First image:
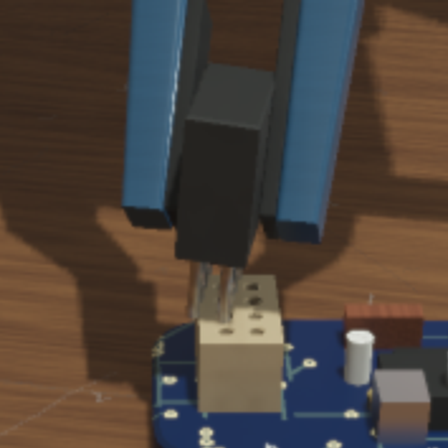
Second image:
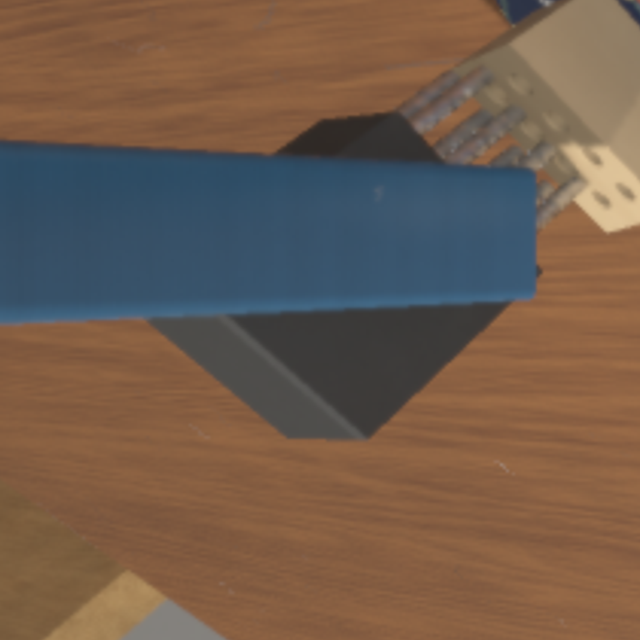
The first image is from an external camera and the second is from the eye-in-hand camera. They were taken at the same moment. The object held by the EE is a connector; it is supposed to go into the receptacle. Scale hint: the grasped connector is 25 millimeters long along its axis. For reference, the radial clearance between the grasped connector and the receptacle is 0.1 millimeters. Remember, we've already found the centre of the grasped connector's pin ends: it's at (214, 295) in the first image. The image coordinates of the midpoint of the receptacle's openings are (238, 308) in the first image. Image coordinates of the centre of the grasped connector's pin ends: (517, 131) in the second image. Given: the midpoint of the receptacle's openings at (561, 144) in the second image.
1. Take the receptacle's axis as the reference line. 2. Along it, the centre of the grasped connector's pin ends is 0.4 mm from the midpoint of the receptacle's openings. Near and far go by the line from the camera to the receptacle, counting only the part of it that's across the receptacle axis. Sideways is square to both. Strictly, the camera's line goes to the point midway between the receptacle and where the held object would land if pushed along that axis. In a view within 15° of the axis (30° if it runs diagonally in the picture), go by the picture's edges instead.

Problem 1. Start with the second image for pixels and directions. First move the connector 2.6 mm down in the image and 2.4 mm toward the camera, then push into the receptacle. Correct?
Not yet. Swing the connector's rear end 3.0° away from the camera, pivoting on its tip. Turn it 11.1° counterclockwise, as seen from its rear end. Then make that move, and guide it straight in.

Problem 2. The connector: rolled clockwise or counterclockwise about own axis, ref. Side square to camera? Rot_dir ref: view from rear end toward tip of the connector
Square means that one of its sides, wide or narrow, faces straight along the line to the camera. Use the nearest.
Clockwise
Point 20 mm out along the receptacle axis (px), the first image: (244, 142)
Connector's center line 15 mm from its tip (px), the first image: (225, 175)
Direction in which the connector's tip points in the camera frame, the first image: [-0.09, 0.78, 0.62]
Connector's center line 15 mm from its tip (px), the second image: (358, 262)
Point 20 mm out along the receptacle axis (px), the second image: (332, 325)
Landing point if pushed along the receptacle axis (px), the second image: (521, 129)
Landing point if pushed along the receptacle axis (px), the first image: (214, 298)

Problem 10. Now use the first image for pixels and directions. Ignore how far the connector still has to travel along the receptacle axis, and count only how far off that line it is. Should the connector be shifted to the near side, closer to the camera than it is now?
Yes

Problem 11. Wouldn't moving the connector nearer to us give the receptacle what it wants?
Yes

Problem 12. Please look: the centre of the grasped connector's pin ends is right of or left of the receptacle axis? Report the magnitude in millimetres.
Left, 2.9 mm

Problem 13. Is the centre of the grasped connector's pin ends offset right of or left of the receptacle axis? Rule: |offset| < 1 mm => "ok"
Left

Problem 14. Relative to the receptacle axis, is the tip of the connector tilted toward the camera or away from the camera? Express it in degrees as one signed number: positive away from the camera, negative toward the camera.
1.3
